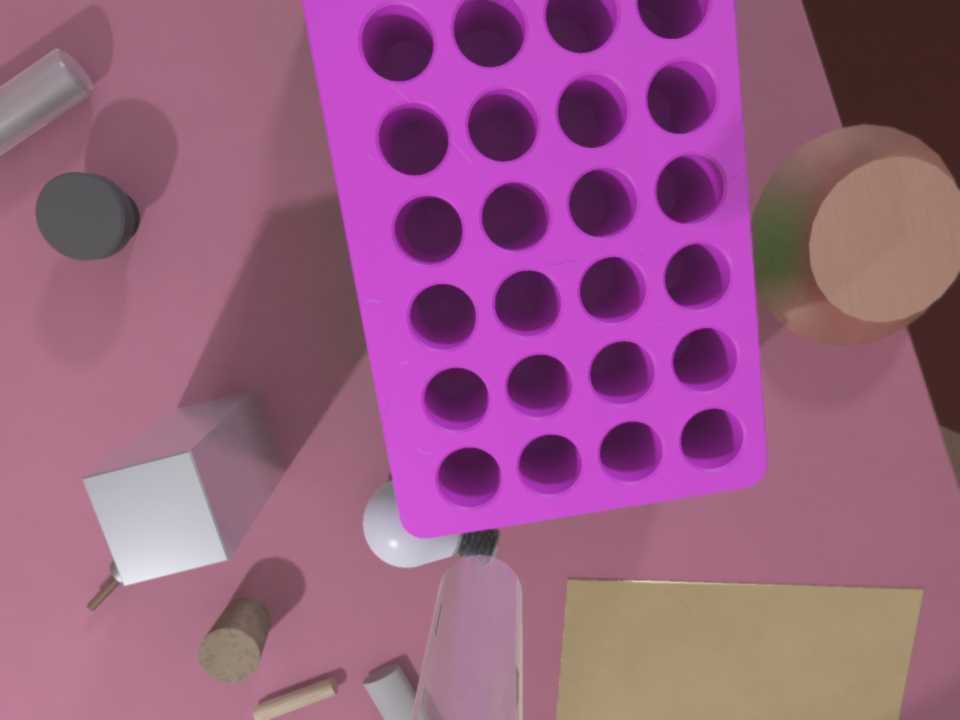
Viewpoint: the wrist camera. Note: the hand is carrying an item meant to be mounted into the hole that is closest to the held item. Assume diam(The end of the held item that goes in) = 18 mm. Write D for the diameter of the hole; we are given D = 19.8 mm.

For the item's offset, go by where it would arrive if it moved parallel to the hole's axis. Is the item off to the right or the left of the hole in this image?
The right

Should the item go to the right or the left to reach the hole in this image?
The left

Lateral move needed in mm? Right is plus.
-1 mm

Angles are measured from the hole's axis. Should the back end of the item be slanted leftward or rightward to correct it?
It should be slanted rightward.

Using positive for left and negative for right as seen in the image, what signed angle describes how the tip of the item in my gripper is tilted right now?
-5°
